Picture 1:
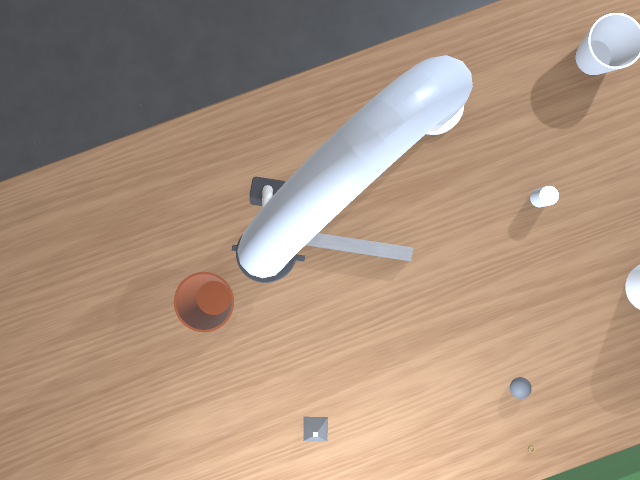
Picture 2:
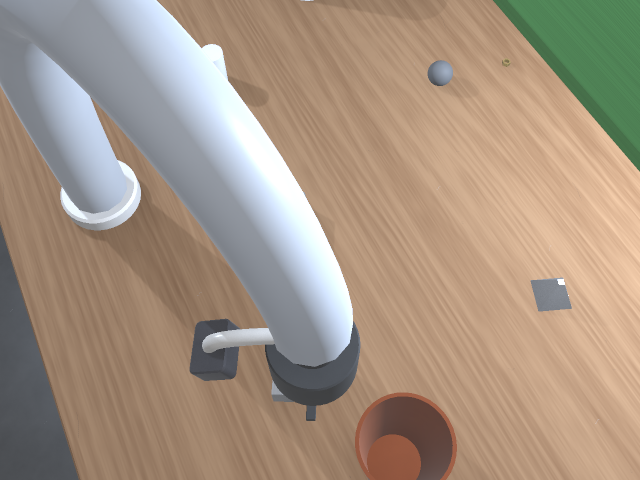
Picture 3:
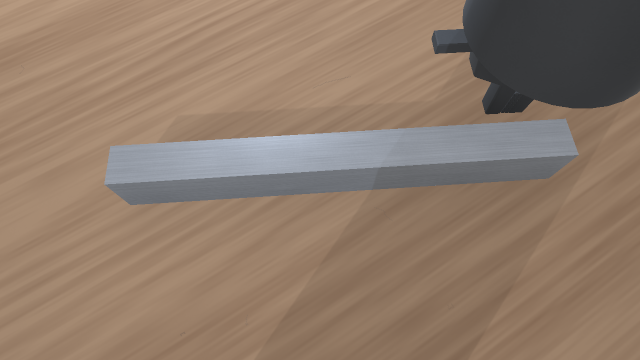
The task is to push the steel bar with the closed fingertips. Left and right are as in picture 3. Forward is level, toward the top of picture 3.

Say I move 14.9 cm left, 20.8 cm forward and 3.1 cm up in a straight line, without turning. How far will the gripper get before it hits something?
All the way
